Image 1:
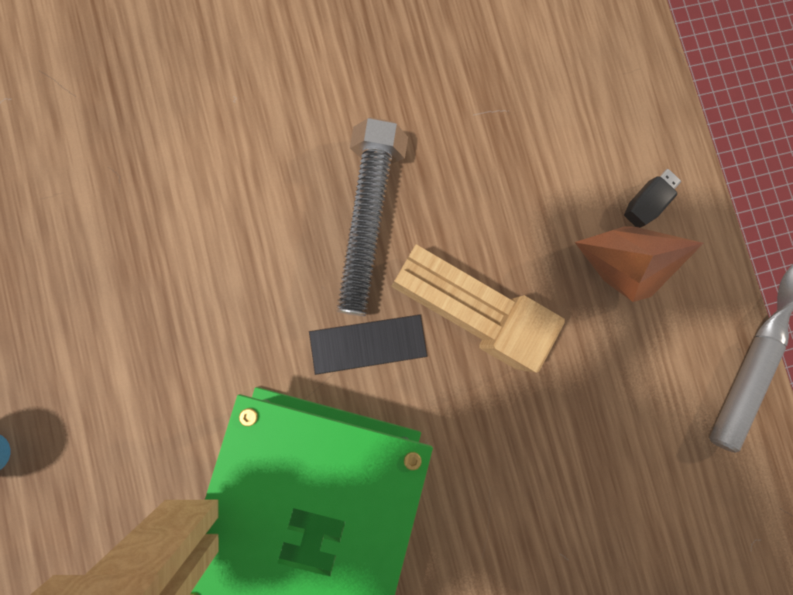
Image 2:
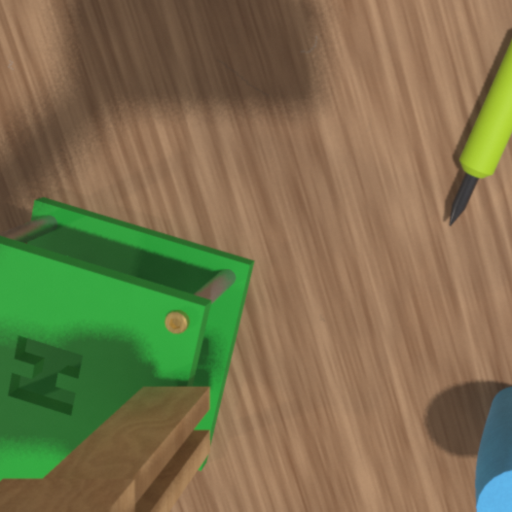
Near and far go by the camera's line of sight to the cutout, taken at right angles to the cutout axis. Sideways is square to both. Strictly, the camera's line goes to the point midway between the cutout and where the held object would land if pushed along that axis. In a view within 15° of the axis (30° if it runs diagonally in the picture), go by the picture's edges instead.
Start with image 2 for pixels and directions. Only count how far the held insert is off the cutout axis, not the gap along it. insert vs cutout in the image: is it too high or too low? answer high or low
low
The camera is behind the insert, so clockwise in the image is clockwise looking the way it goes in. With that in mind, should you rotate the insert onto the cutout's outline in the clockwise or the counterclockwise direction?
Rotate it in the clockwise direction.
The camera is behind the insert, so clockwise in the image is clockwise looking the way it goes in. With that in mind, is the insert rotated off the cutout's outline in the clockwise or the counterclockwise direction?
It's rotated off in the counterclockwise direction.
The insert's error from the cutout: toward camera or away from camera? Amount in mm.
Toward camera, 21 mm.
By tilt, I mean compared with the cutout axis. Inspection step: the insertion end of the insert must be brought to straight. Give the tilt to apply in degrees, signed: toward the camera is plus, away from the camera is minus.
8.5°
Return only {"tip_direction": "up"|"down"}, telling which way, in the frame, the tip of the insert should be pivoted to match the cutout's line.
{"tip_direction": "up"}
